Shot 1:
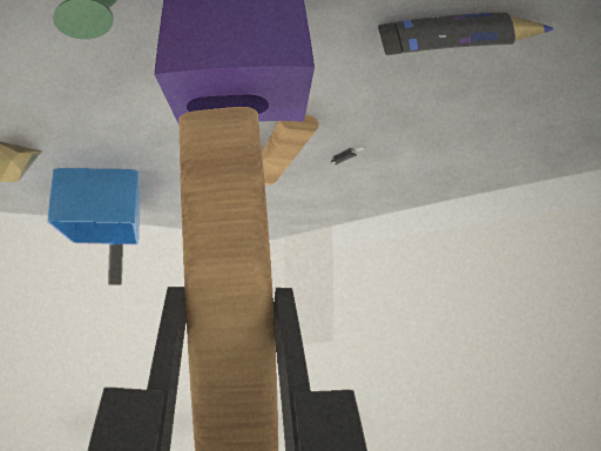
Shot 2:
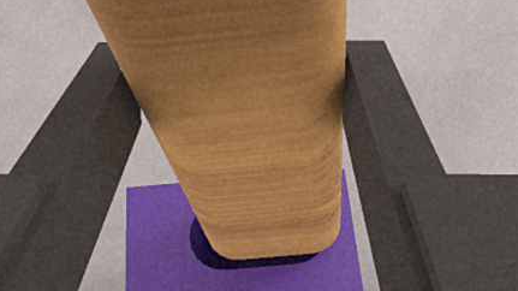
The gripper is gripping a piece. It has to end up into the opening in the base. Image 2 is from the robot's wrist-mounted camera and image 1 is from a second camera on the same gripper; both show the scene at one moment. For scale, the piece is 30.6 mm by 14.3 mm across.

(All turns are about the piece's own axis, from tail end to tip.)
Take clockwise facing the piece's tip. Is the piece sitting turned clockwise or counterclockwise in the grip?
Clockwise

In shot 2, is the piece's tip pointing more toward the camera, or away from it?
Away
